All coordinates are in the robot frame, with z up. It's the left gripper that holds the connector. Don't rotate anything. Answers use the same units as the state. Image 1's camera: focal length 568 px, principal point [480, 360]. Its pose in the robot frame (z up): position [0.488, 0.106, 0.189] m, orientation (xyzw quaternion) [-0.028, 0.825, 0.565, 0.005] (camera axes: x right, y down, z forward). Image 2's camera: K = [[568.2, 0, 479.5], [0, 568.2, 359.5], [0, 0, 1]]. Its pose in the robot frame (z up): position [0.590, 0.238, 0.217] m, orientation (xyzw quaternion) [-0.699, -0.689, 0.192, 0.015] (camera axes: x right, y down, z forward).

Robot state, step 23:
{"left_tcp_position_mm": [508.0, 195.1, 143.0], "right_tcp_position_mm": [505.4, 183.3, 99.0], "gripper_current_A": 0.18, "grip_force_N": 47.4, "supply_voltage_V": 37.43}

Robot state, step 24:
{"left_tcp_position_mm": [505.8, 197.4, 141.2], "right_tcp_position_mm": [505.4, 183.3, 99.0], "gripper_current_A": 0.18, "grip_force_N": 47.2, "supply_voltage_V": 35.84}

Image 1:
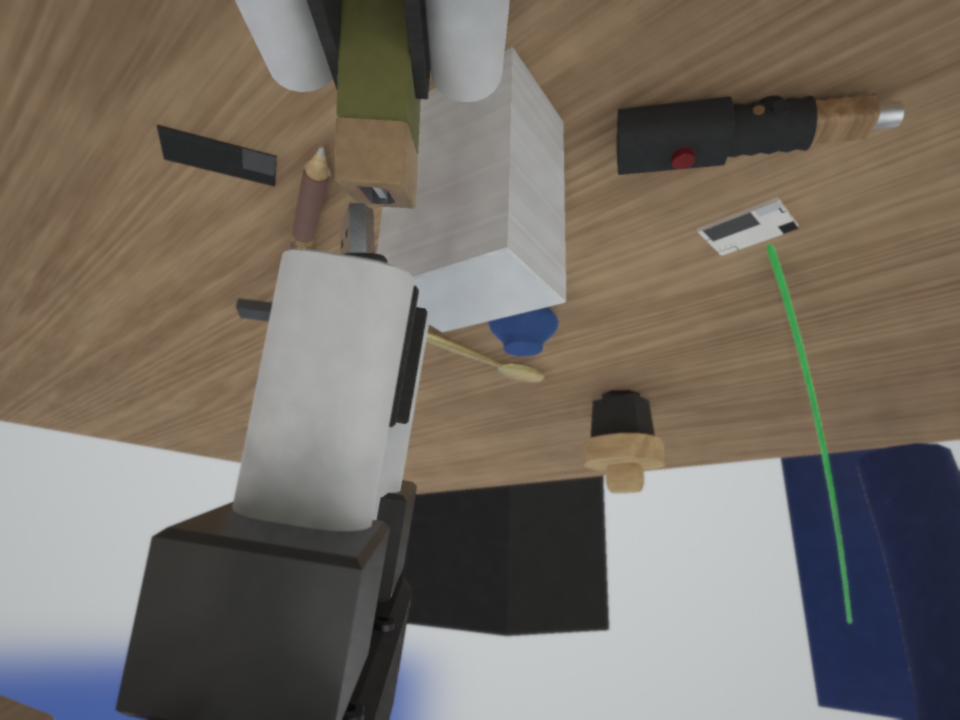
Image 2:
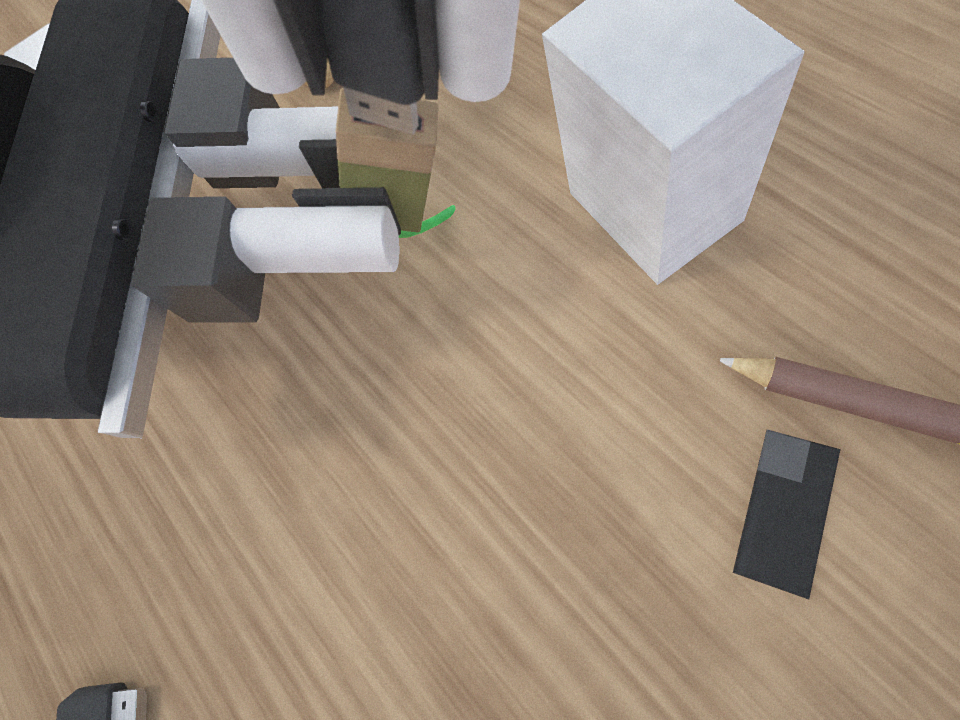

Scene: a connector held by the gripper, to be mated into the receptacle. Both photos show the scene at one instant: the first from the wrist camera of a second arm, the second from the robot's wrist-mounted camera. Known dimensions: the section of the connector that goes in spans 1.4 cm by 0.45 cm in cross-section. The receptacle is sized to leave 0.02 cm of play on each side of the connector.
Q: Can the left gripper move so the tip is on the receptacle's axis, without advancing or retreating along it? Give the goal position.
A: [502.0, 197.8, 141.0]

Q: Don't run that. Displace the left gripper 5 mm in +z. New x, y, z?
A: [505.8, 197.4, 146.2]

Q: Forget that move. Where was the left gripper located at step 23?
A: [508.0, 195.1, 143.0]
